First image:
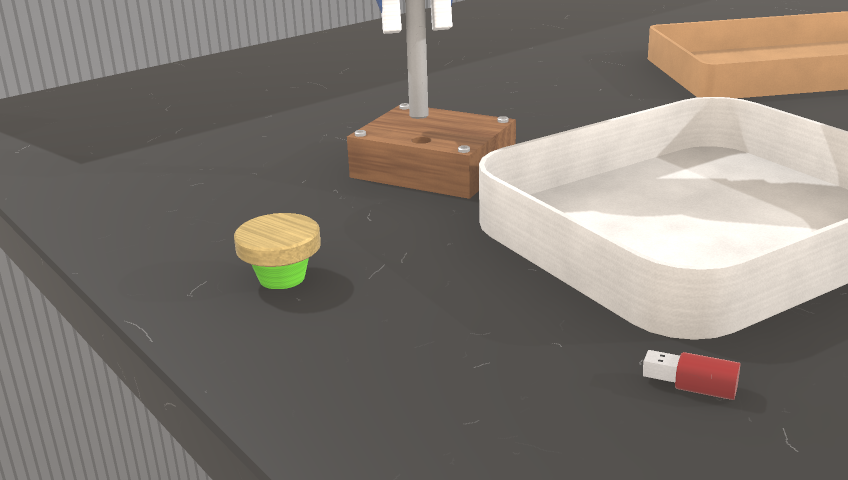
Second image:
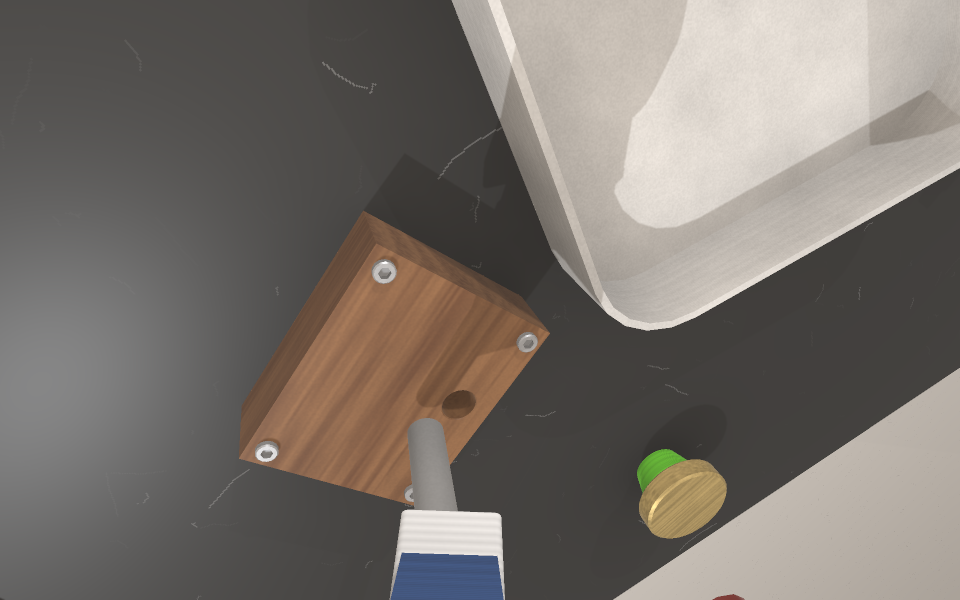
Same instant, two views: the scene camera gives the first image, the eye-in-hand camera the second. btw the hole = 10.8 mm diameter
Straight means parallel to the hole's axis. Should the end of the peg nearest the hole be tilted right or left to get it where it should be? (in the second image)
left
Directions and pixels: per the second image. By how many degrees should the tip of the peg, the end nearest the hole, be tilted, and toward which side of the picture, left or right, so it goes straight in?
7° to the left
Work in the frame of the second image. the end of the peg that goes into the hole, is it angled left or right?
right
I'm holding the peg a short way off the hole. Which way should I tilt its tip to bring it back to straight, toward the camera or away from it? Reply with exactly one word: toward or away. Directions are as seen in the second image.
toward
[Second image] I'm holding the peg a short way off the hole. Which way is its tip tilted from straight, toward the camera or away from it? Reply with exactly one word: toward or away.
away
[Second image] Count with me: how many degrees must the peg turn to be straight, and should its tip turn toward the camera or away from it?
3 degrees, toward the camera.
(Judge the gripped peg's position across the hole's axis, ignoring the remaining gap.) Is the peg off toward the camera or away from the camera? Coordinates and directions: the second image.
toward the camera
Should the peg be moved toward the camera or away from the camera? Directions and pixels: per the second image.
away from the camera
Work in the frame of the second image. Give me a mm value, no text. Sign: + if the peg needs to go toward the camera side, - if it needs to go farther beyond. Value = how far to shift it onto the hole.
-3.9
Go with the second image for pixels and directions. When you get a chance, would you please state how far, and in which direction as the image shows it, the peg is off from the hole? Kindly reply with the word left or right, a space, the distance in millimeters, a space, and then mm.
left 12.1 mm
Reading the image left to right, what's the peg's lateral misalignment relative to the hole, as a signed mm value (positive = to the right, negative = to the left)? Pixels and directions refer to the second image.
-12.1 mm
